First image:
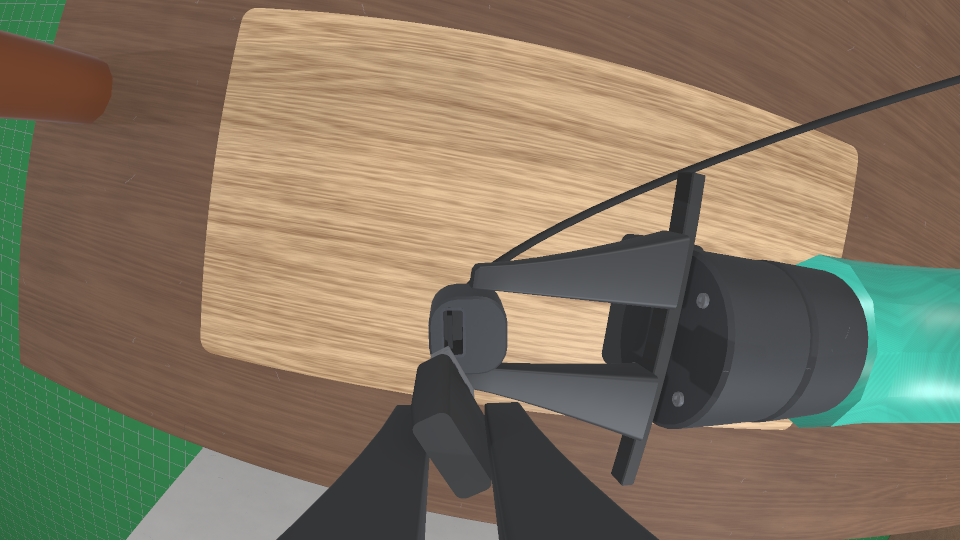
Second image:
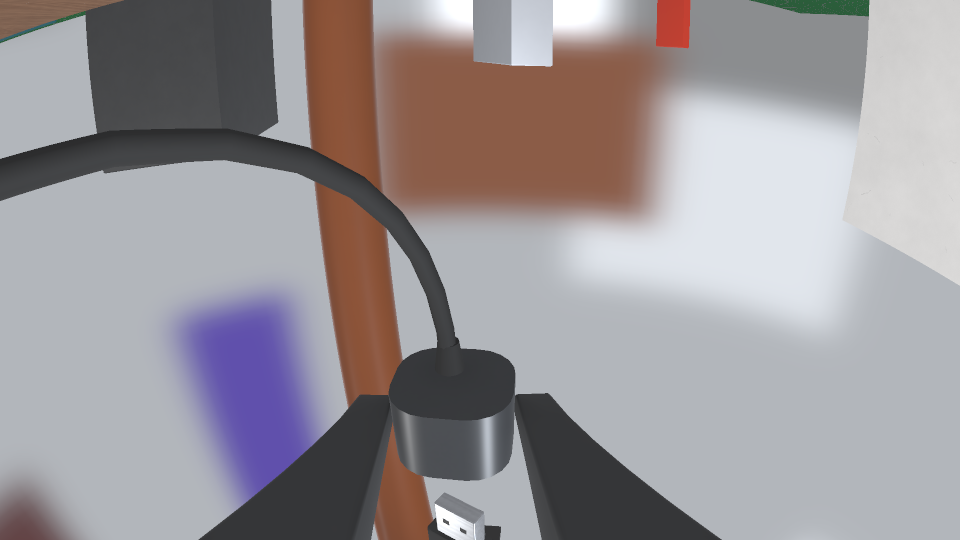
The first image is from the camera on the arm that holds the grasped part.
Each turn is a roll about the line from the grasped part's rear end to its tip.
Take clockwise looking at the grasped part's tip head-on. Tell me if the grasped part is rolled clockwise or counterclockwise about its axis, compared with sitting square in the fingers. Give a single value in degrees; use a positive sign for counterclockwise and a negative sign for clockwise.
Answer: -27
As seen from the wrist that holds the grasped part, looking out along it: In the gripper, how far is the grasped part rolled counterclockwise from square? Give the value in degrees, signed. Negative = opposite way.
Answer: 27
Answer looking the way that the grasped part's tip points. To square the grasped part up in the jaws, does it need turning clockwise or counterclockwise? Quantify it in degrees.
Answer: clockwise, 27°
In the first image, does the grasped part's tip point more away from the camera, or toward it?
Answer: away
